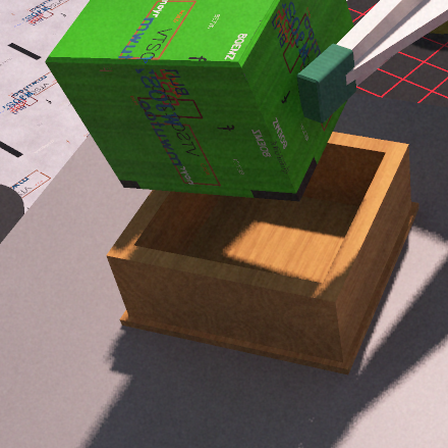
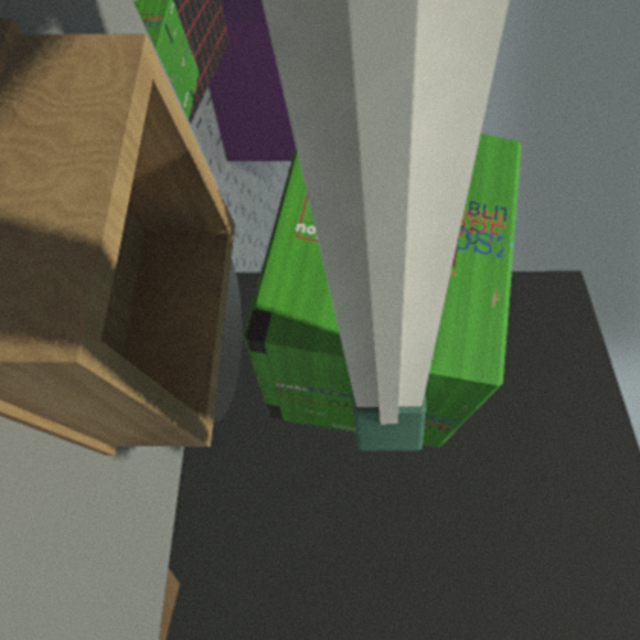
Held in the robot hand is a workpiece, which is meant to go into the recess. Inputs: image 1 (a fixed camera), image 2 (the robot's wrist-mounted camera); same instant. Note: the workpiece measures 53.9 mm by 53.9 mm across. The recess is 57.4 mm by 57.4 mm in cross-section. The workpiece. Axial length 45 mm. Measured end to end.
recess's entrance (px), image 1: [265, 197]
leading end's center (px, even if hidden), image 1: [248, 126]
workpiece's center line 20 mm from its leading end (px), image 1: [222, 69]
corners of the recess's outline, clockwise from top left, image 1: [216, 124], [385, 152], [322, 283], [133, 245]
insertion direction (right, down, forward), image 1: [0.03, 0.67, 0.74]
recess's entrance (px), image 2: [182, 270]
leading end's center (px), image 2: [285, 274]
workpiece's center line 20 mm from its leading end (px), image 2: [371, 291]
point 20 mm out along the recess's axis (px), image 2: [268, 270]
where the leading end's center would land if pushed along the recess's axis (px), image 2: [178, 275]
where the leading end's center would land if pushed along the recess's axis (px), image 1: [260, 192]
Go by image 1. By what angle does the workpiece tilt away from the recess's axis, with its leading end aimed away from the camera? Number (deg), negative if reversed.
+2
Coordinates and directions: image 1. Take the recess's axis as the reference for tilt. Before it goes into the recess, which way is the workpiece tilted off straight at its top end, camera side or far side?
Camera side
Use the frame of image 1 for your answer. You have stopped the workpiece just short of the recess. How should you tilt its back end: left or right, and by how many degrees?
Right, 11°
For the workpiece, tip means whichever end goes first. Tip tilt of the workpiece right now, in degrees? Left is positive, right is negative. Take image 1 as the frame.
-11°
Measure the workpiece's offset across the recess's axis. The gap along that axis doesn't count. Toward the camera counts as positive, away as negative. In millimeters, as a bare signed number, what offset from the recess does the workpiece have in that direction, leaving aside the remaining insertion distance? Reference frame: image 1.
-2.6
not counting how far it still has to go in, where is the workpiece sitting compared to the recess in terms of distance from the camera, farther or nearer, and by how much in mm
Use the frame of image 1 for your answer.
farther, 2.6 mm
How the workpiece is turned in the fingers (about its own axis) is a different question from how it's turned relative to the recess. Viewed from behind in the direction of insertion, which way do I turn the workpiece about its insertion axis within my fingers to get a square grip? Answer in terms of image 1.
Clockwise
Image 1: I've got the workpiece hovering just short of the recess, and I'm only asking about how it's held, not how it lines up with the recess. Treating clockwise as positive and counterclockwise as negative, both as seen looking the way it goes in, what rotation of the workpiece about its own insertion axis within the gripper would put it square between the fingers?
14°
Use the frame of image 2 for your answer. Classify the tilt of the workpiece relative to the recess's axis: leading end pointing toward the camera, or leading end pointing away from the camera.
toward
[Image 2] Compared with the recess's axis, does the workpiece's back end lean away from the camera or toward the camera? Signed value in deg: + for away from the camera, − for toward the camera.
+2
